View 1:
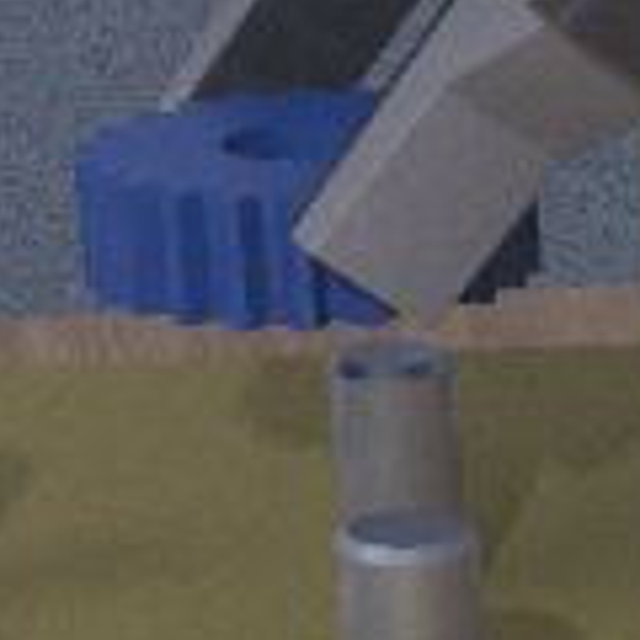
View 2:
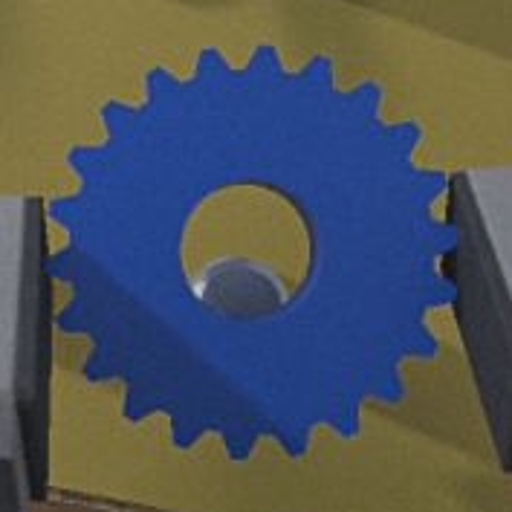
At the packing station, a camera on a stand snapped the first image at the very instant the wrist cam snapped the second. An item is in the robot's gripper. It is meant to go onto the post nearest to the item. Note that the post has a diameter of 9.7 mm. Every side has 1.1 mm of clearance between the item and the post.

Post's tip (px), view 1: (390, 352)
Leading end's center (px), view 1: (310, 268)
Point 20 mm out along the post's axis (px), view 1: (369, 105)
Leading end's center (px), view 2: (244, 250)
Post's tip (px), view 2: (240, 308)
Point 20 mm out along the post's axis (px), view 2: (256, 319)
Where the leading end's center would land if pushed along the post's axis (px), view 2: (239, 250)
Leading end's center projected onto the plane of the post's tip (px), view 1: (317, 359)
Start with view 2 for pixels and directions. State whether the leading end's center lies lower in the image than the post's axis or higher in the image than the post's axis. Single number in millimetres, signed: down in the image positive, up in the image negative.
-5.6
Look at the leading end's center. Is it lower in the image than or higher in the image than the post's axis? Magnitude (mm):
5.6 mm higher
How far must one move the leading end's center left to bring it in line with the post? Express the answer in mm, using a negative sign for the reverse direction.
-0.1
